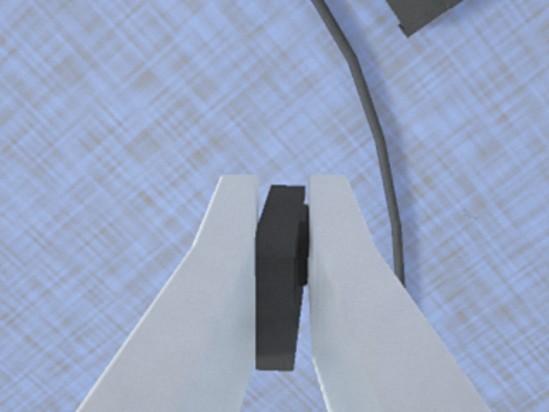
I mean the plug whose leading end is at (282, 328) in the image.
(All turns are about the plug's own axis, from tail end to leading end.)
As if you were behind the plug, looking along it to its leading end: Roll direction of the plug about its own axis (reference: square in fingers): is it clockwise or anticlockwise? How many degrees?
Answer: clockwise, 4°

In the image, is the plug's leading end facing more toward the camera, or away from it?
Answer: away
